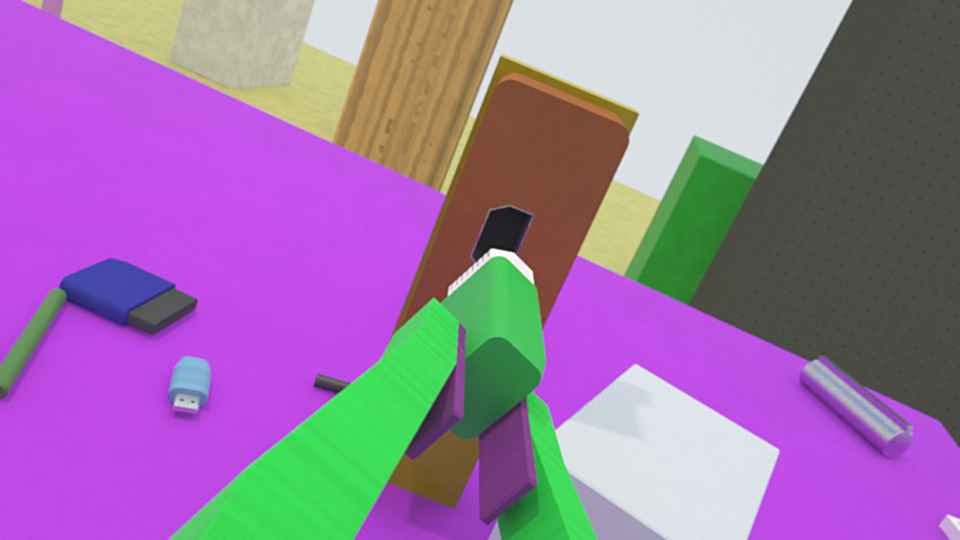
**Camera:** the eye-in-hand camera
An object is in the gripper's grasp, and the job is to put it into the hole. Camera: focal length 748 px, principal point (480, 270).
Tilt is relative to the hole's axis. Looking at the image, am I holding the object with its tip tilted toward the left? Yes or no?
Yes
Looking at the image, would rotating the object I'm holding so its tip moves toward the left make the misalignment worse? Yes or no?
Yes
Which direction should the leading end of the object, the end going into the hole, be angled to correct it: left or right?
right
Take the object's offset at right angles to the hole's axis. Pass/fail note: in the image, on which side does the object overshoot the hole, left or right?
Left
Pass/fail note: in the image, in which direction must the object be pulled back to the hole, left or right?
Right
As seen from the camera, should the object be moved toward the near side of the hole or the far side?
near
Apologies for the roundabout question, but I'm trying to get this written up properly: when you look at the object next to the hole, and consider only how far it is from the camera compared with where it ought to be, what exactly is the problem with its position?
It's too far from the camera
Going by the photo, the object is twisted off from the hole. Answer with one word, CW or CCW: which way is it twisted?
CW
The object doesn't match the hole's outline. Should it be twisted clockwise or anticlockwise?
anticlockwise
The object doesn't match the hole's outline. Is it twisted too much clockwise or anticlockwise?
clockwise
